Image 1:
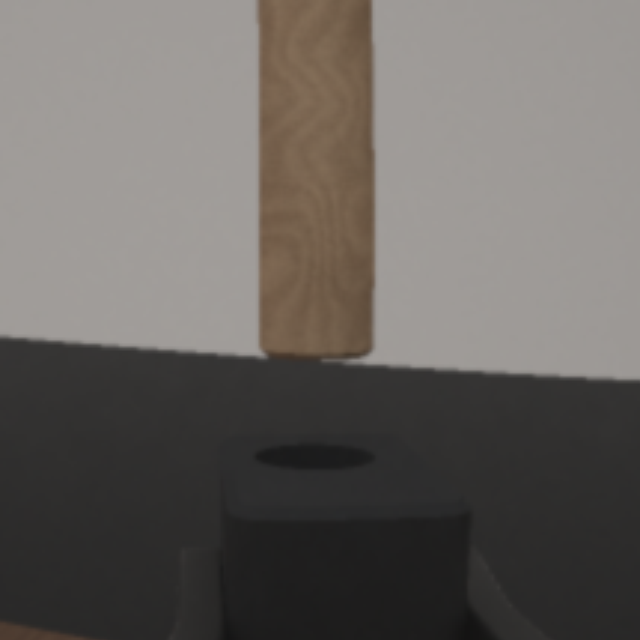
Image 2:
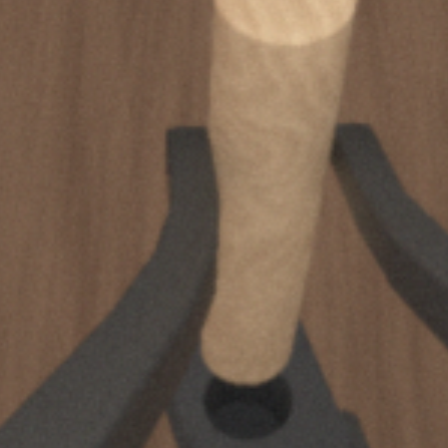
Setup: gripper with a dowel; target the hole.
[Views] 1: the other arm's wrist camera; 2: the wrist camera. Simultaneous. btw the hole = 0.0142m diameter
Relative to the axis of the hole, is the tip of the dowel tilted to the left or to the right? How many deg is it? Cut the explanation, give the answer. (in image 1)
0°
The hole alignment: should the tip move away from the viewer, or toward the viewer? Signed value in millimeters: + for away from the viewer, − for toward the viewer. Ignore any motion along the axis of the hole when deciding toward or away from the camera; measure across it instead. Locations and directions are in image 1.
-5
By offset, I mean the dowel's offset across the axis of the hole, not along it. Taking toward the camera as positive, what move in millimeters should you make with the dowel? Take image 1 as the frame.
5 mm
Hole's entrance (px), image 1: (314, 456)
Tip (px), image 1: (316, 354)
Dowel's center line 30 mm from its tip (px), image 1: (316, 101)
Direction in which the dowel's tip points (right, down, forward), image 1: [0.00, 1.00, 0.03]
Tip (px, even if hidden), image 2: (245, 346)
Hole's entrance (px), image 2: (248, 400)
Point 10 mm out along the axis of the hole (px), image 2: (251, 376)
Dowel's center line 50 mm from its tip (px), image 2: (267, 161)
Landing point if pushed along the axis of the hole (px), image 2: (242, 374)
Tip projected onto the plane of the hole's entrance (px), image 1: (314, 448)
